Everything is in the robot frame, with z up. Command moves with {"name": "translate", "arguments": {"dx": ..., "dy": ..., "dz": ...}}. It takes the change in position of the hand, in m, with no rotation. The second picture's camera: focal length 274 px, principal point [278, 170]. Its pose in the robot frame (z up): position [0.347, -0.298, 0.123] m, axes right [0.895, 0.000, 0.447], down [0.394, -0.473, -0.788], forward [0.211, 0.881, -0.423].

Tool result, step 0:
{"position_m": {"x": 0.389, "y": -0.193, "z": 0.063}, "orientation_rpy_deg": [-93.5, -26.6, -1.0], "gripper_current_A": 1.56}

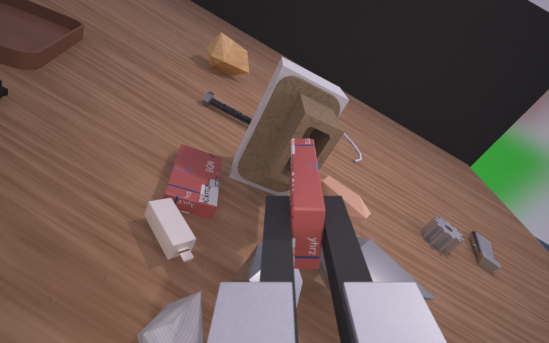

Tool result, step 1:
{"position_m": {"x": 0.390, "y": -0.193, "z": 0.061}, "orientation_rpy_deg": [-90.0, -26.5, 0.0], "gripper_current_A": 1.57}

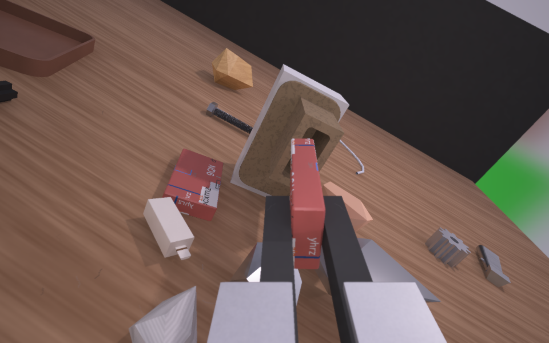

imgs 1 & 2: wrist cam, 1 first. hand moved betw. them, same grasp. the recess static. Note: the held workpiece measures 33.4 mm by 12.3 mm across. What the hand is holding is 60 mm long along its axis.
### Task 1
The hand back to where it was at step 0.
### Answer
{"name": "translate", "arguments": {"dx": -0.001, "dy": 0.000, "dz": 0.002}}
